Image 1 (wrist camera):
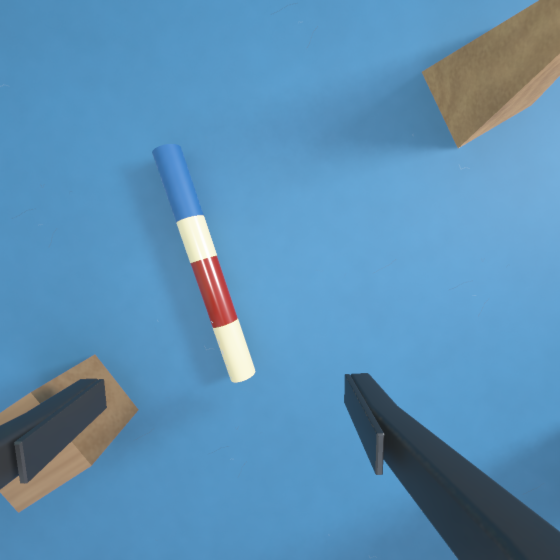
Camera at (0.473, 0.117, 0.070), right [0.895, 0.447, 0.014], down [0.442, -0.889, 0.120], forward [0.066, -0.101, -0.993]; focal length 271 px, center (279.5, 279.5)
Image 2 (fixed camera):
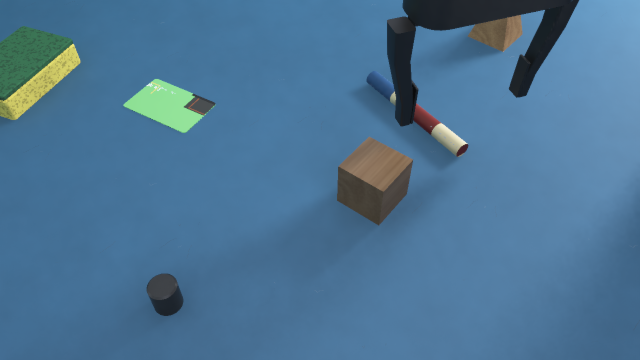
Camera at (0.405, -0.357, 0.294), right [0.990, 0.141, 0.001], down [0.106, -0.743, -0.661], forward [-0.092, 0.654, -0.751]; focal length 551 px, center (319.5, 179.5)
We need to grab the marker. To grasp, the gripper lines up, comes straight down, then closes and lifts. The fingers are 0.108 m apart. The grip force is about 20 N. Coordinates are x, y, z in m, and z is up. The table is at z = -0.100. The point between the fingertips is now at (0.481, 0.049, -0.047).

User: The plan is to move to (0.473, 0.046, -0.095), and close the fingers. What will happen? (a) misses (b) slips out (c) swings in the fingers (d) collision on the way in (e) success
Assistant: e

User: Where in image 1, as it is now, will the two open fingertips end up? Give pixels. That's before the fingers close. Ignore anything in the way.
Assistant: (140, 351) and (311, 348)

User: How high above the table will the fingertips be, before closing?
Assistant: 0.005 m
